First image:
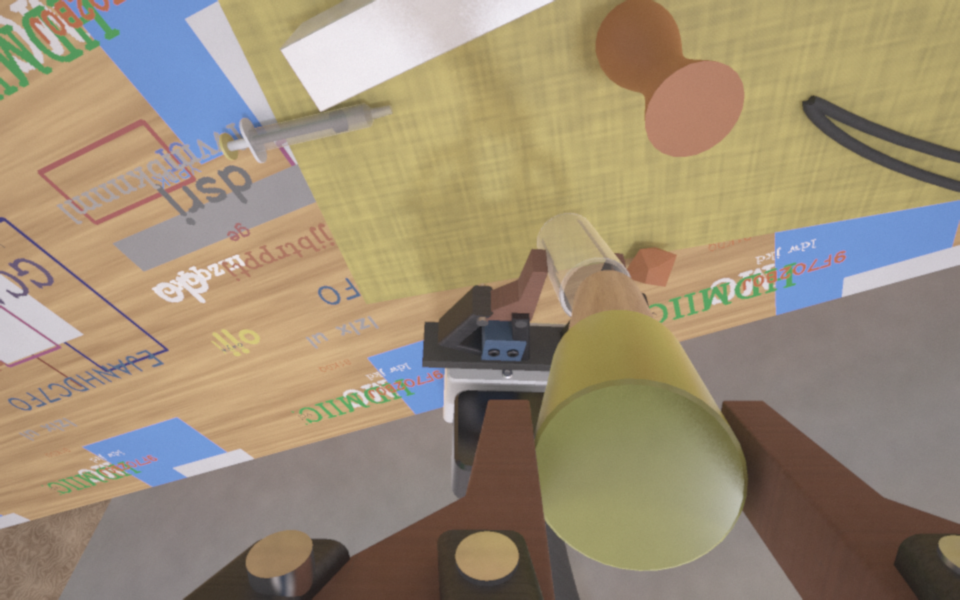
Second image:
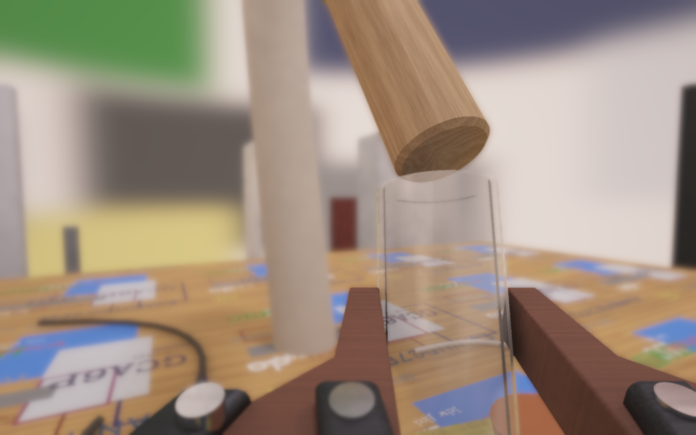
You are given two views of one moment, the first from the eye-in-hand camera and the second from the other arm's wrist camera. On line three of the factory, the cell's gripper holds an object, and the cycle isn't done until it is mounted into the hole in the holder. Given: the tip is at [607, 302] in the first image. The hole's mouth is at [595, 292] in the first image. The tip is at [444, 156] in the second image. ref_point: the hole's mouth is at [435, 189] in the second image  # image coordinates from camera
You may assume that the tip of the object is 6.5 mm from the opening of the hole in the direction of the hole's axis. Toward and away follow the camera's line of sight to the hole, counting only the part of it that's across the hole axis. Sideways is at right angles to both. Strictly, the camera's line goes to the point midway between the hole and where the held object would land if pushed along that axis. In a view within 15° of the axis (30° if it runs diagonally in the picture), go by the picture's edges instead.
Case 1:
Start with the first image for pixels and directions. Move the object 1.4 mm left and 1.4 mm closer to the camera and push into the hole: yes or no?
No. Tilt the object's rear end 5° right and 21° farther from the camera, pivoting on its tip. Then make that move, and slide it straight in.
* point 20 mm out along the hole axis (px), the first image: [614, 323]
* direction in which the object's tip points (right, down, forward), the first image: [0.21, -0.20, 0.96]
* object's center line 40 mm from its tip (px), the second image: [380, 25]
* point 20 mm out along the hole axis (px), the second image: [430, 94]
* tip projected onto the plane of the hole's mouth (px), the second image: [445, 188]
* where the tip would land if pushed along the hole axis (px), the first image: [601, 293]

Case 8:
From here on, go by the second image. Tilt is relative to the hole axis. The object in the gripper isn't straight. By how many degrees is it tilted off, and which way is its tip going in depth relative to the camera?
10°, tip toward the camera

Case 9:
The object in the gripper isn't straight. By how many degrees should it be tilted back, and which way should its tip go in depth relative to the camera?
10°, tip away from the camera

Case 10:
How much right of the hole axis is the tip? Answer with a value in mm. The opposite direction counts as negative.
1.9

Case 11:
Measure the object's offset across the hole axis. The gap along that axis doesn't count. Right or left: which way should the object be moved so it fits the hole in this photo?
left
